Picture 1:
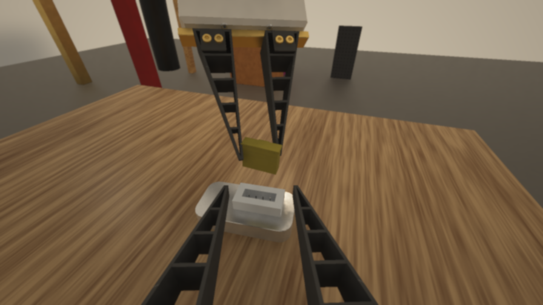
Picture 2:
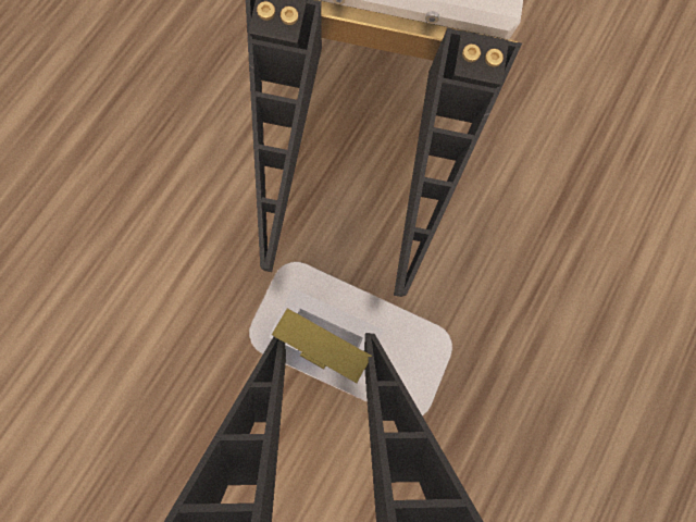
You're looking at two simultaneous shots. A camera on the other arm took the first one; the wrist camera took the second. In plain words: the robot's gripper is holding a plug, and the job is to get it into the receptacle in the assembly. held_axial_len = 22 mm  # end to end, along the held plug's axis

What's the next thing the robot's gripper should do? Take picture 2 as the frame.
Swing the plug's tail end 3° right and 3° toward the bottom of the picture, pivoting on its leading end. Roll it 5° counterclockwise, as seen from its tail end. Shift the plug 0.0028 m right and 0.0057 m toward the top of the picture. Then push it straight in.

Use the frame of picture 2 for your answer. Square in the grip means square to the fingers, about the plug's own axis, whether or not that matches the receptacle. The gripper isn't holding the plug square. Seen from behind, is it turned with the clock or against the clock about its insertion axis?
It's turned with the clock.

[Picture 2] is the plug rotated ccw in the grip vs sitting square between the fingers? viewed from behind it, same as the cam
no
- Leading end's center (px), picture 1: (260, 167)
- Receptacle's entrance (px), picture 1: (259, 195)
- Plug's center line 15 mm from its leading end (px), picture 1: (261, 152)
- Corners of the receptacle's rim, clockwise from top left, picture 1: (245, 188), (276, 193), (274, 201), (241, 196)
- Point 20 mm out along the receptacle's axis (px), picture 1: (258, 177)
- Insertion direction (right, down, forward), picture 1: [0.00, 0.81, 0.59]
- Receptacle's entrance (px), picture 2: (326, 333)
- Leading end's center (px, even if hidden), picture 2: (322, 348)
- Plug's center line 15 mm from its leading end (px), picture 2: (321, 346)
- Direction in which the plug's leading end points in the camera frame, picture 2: [-0.05, 0.23, 0.97]
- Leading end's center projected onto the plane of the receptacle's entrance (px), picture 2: (319, 348)
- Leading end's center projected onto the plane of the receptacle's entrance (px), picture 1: (261, 189)

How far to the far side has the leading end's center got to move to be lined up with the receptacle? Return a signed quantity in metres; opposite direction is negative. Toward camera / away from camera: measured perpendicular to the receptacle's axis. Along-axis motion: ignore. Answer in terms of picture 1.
-0.0060

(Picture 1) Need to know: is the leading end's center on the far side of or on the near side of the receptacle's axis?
Far side
